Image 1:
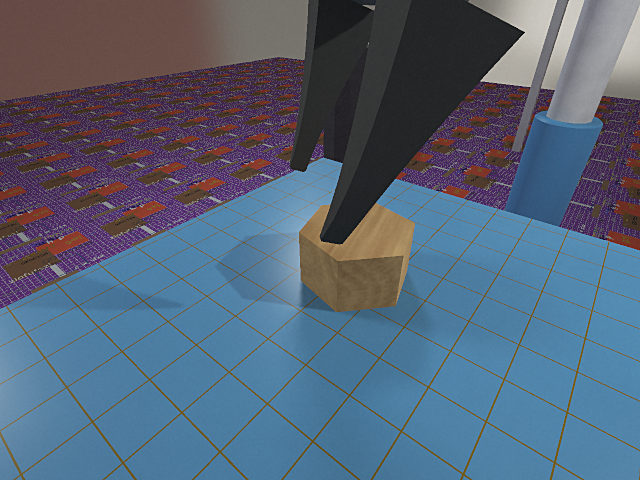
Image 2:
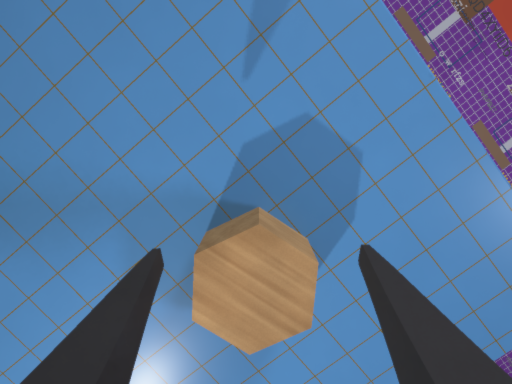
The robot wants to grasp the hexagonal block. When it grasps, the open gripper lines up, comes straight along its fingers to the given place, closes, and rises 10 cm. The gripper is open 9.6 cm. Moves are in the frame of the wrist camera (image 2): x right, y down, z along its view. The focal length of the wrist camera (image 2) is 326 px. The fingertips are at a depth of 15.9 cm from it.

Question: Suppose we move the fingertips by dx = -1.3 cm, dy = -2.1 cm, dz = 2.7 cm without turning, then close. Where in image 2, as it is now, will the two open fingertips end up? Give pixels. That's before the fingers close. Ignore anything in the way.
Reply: (152, 209) and (320, 206)

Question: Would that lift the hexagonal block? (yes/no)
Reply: no

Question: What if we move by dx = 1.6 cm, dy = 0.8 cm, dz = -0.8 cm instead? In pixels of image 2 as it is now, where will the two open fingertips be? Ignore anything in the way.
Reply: (191, 276) and (399, 272)

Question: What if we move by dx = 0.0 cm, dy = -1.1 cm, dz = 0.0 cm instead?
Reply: (162, 233) and (359, 229)
